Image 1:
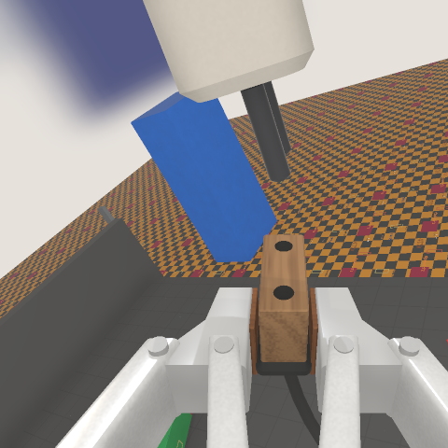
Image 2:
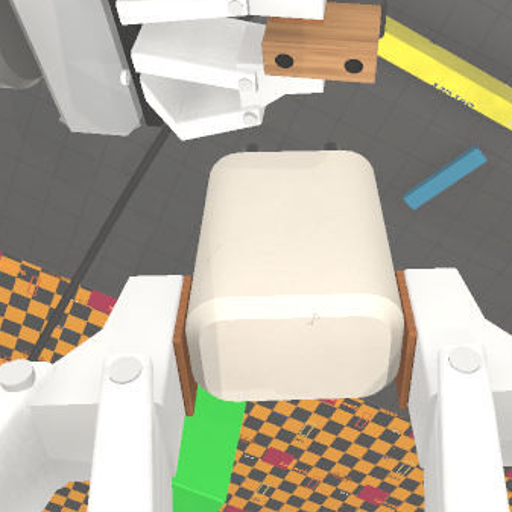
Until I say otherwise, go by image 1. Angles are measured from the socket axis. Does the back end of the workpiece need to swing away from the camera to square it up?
No

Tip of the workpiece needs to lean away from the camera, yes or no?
Yes

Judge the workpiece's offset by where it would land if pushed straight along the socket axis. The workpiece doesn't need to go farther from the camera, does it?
Yes, it does.

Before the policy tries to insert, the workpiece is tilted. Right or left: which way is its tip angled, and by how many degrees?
Right, 16.9 degrees

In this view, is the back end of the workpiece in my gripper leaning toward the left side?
Yes
